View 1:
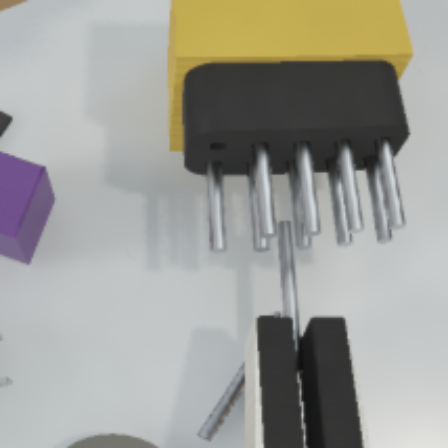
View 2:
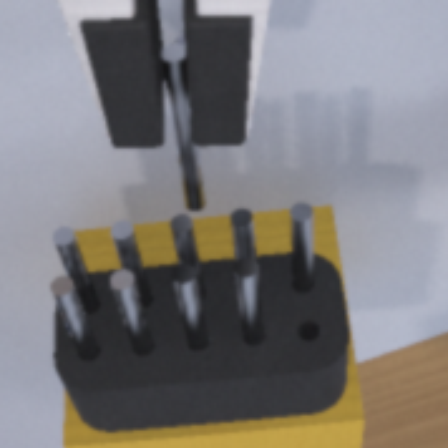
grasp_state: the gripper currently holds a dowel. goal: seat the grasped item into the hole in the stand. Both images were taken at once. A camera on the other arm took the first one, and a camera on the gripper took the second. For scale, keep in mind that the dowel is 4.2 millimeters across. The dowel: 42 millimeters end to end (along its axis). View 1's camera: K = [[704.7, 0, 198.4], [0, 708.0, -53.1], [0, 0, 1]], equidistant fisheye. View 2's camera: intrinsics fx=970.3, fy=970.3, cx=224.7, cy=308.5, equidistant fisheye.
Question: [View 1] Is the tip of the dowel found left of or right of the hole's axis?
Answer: right
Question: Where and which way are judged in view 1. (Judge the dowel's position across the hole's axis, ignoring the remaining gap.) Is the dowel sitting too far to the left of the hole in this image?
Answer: No
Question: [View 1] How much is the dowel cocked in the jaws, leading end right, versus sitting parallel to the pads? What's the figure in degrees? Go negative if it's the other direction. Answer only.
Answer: -3
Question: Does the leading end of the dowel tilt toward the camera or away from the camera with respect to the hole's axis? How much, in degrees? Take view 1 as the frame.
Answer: away, 2°
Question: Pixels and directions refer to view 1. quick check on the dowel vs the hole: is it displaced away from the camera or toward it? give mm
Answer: away from the camera, 26.8 mm
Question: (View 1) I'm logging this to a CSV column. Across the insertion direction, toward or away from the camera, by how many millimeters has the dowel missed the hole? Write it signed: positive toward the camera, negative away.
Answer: -26.8
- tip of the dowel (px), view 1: (283, 223)
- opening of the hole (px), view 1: (217, 146)
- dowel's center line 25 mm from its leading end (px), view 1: (290, 309)
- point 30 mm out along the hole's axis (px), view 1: (224, 260)
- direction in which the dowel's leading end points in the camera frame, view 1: [-0.02, -0.73, 0.69]
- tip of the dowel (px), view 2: (195, 203)
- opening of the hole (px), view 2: (309, 330)
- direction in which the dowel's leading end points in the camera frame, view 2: [0.06, 0.49, 0.87]
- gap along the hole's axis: 12.8 mm
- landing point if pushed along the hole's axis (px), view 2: (201, 240)
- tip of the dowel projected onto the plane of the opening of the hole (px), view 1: (279, 181)
